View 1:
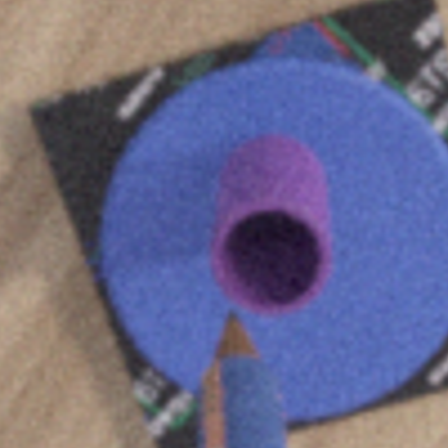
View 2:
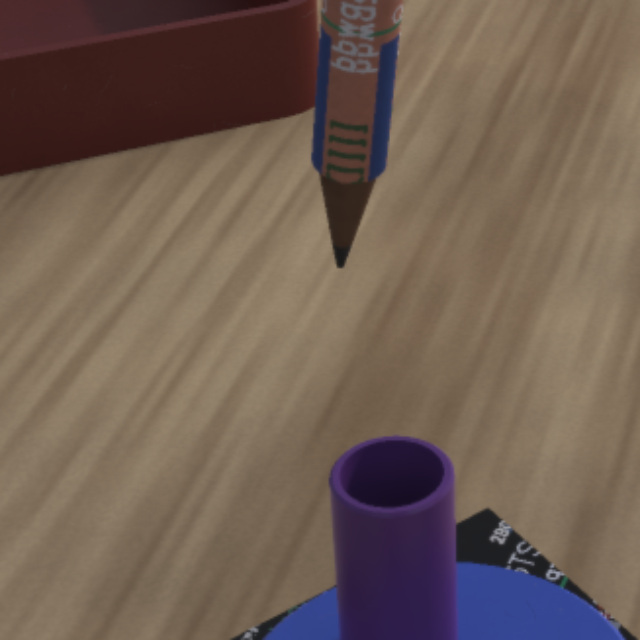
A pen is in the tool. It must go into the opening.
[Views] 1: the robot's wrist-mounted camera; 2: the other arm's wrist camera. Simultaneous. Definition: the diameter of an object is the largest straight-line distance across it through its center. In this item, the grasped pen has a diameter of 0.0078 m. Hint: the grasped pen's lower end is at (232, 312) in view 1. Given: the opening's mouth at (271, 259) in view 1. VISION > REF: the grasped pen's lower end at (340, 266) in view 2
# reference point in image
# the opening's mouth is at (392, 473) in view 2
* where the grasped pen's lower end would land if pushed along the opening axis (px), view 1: (238, 229)
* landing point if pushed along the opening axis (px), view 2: (351, 462)
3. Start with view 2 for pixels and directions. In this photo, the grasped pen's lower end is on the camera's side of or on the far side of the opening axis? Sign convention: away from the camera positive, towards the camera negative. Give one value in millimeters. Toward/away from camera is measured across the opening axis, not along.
3
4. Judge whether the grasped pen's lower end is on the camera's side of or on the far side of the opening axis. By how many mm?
far side, 3 mm
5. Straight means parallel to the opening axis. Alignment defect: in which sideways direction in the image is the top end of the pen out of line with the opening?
Right
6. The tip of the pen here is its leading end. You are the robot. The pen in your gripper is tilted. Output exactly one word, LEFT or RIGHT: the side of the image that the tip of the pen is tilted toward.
LEFT
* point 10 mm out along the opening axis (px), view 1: (270, 287)
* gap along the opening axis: 28 mm
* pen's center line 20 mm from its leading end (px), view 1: (241, 420)
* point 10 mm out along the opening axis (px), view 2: (388, 405)
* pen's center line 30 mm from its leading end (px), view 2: (359, 41)
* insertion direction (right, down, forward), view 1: [-0.02, -0.48, 0.88]
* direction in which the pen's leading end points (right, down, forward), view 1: [-0.09, -0.61, 0.79]
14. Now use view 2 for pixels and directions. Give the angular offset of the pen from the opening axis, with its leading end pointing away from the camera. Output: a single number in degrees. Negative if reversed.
8
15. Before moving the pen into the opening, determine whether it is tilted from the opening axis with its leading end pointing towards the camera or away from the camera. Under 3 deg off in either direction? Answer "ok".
away
